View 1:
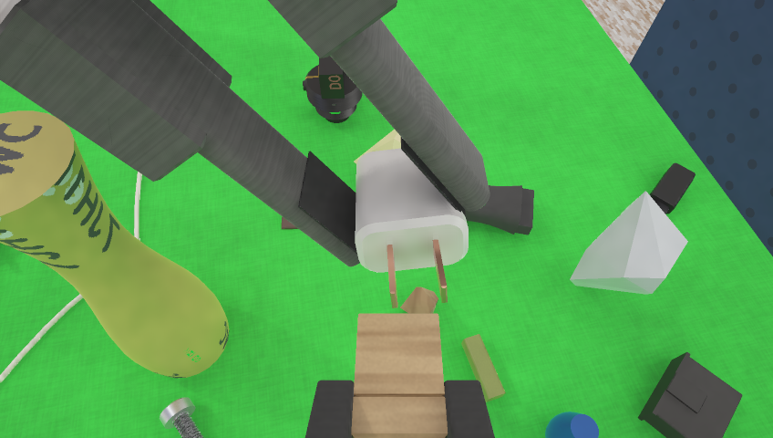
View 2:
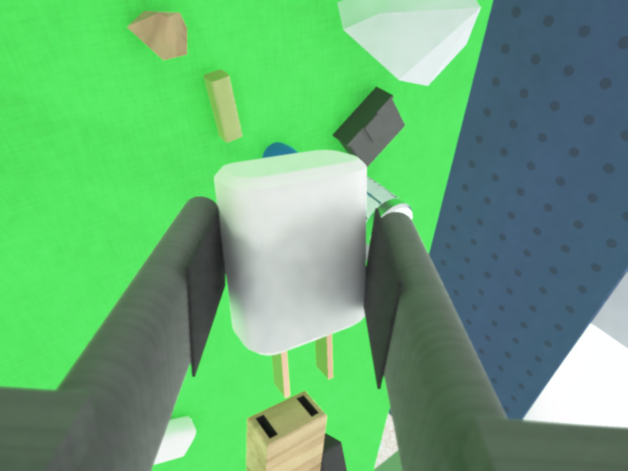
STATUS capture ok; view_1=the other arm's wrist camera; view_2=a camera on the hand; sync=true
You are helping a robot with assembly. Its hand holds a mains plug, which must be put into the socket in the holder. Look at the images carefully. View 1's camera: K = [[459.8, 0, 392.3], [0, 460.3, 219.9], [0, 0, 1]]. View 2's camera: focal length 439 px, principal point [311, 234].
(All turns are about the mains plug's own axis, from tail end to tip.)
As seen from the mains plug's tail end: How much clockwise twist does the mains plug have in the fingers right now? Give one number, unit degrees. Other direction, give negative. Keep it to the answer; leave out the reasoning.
-30

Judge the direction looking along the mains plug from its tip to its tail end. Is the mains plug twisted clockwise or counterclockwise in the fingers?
Clockwise

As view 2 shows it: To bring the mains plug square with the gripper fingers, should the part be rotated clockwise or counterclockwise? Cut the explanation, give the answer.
Clockwise

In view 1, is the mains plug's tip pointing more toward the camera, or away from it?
Toward
